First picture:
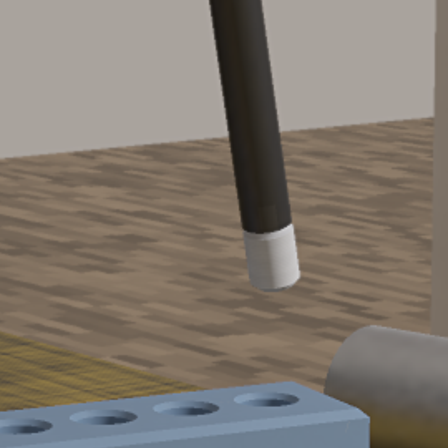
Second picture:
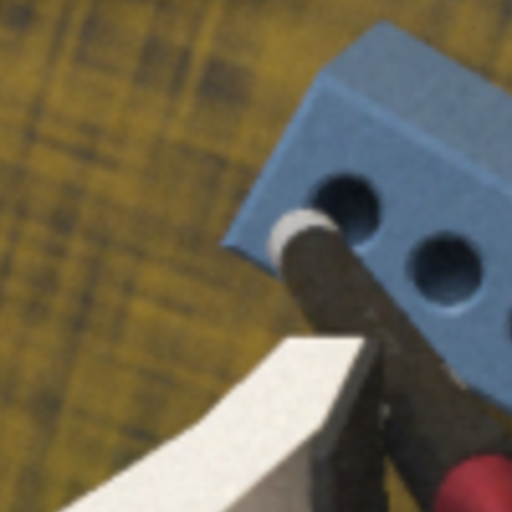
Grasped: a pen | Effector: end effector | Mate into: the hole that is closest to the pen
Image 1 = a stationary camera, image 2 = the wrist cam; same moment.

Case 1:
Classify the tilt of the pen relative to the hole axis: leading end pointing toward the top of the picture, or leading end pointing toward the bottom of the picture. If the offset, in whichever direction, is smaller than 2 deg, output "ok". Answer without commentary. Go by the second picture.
ok

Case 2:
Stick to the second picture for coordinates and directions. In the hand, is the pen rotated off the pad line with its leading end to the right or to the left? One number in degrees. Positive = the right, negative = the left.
-16

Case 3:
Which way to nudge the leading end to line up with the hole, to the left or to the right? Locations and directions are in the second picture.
Right

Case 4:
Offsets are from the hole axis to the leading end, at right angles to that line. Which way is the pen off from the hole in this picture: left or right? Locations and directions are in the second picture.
left

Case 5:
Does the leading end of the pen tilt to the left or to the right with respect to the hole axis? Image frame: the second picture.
Left

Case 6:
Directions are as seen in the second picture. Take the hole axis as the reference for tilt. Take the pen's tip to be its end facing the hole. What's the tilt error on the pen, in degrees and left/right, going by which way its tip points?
16° left
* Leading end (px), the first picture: (275, 284)
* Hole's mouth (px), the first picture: (266, 399)
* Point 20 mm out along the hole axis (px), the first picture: (267, 259)
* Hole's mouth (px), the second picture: (345, 214)
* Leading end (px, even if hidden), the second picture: (303, 244)
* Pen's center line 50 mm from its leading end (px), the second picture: (387, 365)
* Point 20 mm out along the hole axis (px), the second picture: (318, 252)
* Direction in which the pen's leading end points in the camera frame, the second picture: [-0.28, -0.16, 0.95]
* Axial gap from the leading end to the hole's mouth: 16 mm
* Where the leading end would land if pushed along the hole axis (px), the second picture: (326, 213)
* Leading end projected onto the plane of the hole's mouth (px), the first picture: (274, 396)

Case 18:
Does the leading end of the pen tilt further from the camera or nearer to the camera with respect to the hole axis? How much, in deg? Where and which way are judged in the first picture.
Further, 14 deg

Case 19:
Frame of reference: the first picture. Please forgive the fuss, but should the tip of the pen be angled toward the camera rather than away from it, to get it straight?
Yes

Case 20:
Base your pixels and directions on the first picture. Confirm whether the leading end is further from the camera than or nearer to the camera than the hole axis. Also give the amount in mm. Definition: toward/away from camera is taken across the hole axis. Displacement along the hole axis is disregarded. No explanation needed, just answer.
Further, 2 mm

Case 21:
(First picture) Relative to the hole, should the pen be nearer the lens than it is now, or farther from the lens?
Nearer
